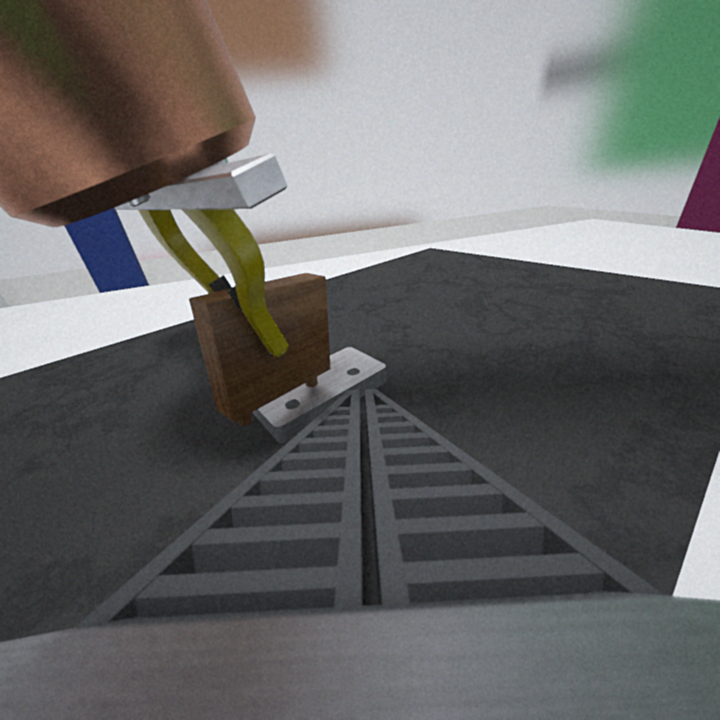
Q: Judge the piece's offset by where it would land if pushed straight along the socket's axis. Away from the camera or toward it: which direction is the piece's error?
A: Toward the camera.

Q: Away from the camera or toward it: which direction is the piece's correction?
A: Away from the camera.

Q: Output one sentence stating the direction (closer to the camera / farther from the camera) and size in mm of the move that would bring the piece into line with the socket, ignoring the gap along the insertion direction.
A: Move it 8 mm farther from the camera.

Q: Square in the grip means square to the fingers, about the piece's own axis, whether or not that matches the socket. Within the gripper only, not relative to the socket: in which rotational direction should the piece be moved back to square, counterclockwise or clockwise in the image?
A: Clockwise

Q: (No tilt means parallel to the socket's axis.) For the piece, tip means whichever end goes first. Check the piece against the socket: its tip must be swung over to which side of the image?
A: Right

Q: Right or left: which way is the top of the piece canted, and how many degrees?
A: Right, 5.6 degrees

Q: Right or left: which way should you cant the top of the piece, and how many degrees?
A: Left, 5.6 degrees

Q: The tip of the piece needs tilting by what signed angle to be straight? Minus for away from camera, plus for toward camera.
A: -2.5°

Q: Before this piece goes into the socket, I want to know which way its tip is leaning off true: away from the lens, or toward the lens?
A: Toward the lens

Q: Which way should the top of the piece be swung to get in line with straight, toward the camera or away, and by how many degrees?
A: Toward the camera, 2.5°

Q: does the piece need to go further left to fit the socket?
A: no

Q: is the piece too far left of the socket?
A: yes

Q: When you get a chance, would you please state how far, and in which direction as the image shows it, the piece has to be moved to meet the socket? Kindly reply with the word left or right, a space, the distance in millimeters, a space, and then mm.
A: right 21 mm

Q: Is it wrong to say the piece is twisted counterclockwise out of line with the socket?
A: No
